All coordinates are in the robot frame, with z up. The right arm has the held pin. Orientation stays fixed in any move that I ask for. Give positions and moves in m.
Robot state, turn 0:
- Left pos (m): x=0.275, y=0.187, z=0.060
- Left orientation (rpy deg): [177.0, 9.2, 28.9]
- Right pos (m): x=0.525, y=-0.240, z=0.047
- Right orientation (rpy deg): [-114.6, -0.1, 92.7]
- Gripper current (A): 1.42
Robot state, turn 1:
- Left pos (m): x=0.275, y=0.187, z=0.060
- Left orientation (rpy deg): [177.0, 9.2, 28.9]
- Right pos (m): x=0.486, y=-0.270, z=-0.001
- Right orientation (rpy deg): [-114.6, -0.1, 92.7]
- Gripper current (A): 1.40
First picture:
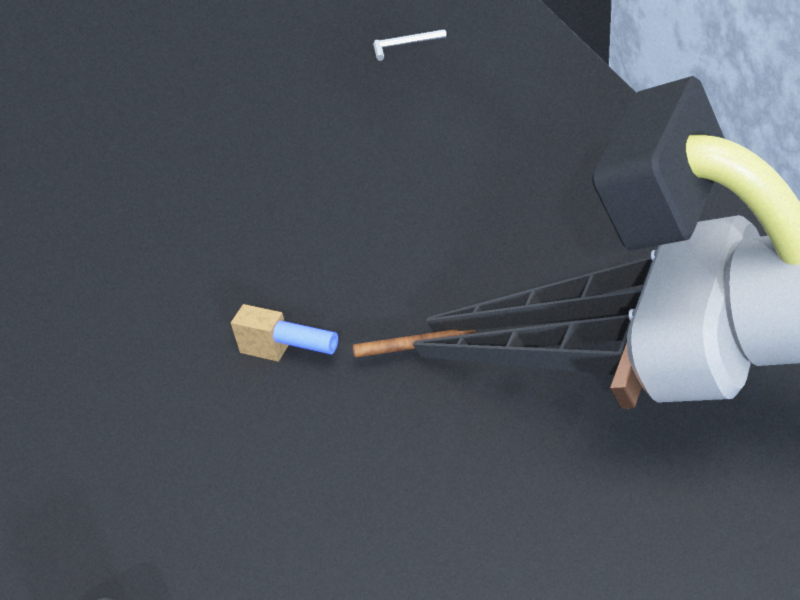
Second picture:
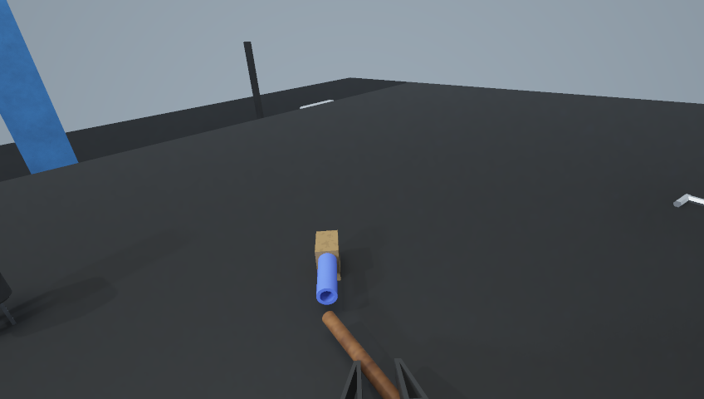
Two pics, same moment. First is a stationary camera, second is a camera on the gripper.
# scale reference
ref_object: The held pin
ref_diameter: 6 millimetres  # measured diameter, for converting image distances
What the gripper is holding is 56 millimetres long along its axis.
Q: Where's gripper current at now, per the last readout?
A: 1.40 A
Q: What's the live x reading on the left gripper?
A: 0.275 m
